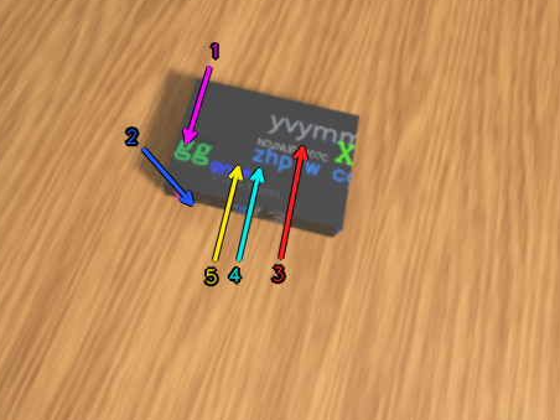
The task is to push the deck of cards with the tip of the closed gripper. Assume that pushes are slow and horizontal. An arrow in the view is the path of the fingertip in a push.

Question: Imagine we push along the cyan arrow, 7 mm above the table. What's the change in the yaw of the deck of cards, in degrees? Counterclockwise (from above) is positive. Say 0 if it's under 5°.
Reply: 0
